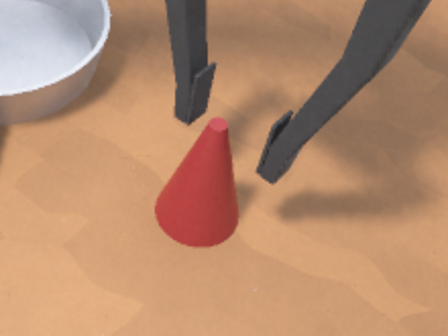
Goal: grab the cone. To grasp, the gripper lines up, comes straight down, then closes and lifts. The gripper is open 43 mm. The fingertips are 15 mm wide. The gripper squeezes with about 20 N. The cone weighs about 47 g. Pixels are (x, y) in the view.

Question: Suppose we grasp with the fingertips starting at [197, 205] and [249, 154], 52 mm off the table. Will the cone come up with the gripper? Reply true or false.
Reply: false
